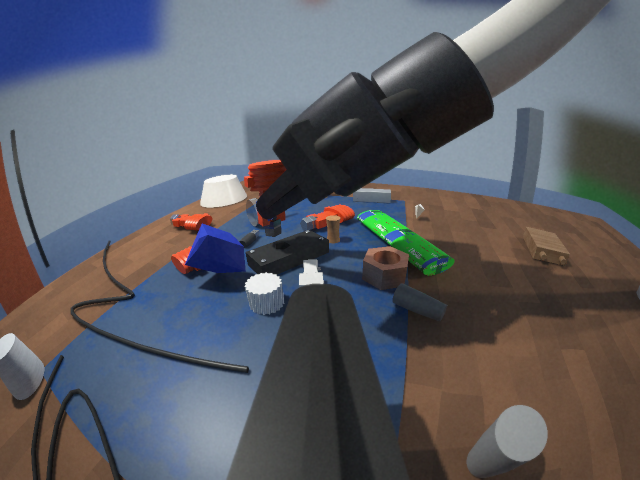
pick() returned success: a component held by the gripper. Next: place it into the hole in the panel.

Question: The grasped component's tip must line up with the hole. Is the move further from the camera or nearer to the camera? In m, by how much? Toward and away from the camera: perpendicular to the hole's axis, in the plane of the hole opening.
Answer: Unclear from this view: probably between 0.0110 m nearer and 0.0010 m nearer. A closer look or another angle would help.
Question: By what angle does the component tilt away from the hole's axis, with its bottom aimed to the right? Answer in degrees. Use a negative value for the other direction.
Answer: -2
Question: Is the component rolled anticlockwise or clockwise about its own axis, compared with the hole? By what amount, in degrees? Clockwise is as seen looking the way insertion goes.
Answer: Hard to tell from this view: somewhere between 12 degrees clockwise and 17 degrees anticlockwise. A closer look or another angle would help.
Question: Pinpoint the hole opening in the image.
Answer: [282, 245]
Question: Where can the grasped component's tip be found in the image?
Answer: [273, 233]
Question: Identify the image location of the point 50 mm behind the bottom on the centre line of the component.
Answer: [269, 186]
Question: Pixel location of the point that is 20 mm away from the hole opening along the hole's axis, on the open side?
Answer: [280, 227]
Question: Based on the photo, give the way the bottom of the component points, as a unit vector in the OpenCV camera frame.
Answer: [0.00, 0.89, 0.45]
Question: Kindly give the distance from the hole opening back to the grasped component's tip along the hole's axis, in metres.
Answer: 0.0119 m
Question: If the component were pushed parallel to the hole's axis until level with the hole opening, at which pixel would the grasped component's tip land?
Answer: [274, 244]
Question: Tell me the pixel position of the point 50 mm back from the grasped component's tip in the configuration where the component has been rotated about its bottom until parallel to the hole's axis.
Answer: [267, 185]
